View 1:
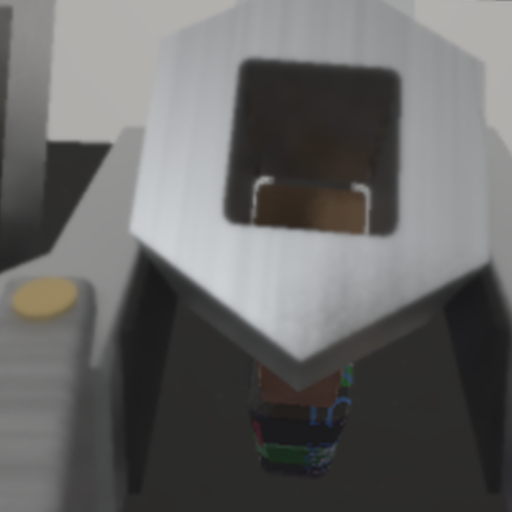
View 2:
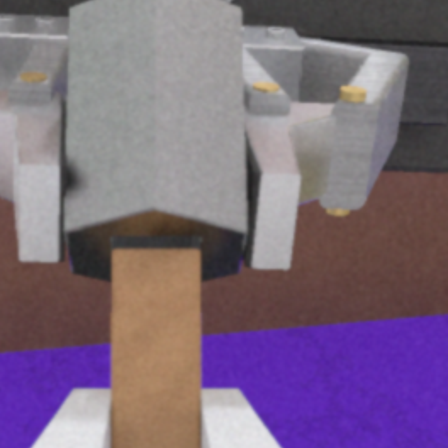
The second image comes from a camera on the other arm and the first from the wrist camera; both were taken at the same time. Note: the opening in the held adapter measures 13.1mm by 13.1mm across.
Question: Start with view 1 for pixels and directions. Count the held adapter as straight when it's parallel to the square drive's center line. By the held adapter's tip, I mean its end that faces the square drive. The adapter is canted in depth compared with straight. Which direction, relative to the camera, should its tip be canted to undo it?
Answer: Toward the camera
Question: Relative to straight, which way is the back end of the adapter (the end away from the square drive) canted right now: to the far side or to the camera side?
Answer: Camera side
